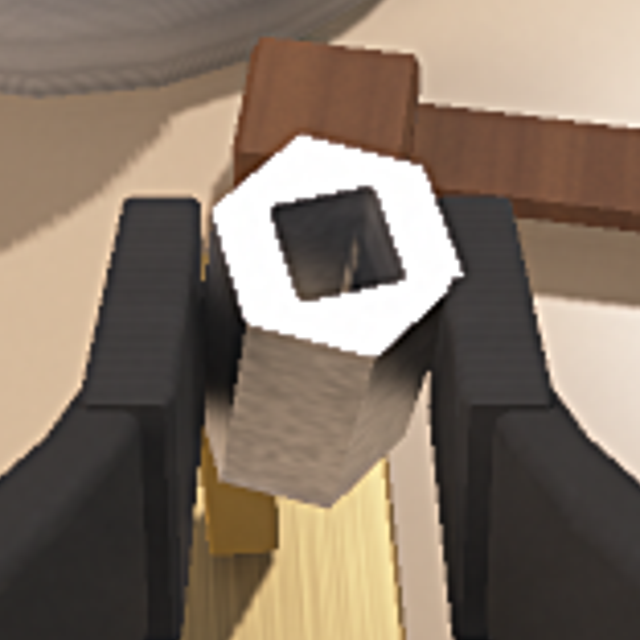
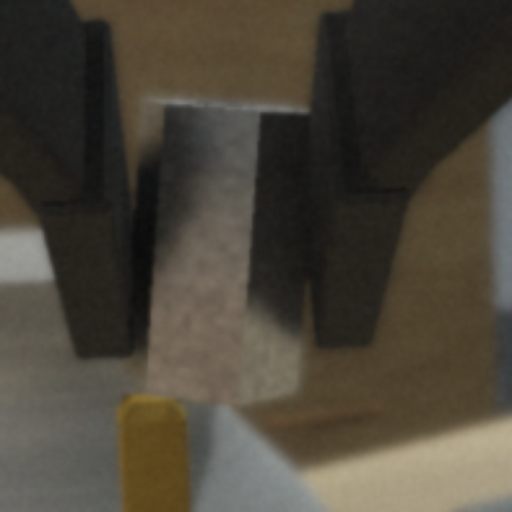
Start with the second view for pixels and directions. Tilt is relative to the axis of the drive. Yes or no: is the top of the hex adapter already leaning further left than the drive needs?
no
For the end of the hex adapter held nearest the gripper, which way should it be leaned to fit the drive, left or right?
left
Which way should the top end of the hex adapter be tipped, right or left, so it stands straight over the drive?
It should be tipped left.
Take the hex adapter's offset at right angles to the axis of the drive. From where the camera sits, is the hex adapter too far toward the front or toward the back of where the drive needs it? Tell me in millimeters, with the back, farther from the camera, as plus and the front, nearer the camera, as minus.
-12.6 mm
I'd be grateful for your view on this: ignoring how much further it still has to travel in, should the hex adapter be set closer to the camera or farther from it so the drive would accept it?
farther
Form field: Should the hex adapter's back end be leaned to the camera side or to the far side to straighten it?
The back end should be leaned 2.2° to the far side.
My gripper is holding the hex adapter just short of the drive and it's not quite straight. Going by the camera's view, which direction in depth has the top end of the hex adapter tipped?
Toward the camera
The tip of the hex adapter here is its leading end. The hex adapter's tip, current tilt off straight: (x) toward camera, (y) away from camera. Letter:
y
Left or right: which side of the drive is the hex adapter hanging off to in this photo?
right
